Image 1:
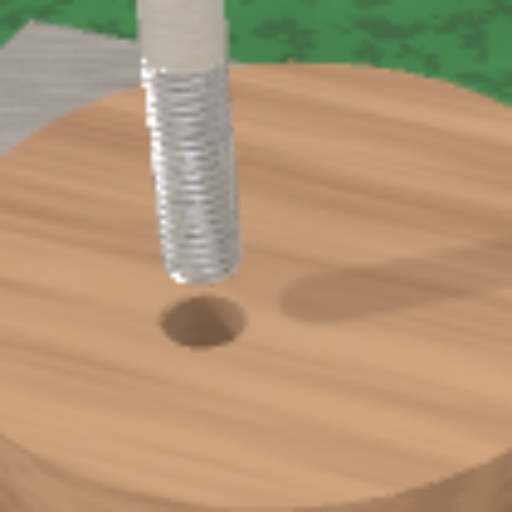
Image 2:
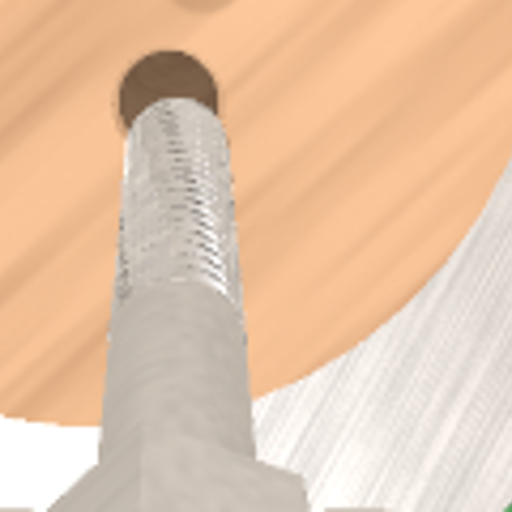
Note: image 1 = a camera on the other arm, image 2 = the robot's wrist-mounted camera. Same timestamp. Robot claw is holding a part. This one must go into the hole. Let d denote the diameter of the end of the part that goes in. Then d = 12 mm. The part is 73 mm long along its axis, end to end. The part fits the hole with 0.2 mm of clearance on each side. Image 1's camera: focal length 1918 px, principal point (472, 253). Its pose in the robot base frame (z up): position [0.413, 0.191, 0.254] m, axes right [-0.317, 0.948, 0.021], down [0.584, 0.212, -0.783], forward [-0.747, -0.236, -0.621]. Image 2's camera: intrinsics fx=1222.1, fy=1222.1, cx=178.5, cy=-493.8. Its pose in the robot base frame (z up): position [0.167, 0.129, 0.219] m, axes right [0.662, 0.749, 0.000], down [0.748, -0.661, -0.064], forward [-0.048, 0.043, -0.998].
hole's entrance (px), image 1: (205, 317)
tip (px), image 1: (202, 261)
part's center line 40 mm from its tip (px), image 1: (182, 30)
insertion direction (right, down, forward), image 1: [-0.02, 0.78, 0.62]
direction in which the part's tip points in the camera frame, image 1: [-0.02, 0.78, 0.62]
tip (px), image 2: (177, 148)
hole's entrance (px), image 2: (168, 104)
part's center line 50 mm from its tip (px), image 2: (177, 462)
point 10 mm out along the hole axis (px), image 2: (167, 140)
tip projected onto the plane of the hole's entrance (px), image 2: (177, 104)
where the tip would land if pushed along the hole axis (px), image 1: (207, 322)
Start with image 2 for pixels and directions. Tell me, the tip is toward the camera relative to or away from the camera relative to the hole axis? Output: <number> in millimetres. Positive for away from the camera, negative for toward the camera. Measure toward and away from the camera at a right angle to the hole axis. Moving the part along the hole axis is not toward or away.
0
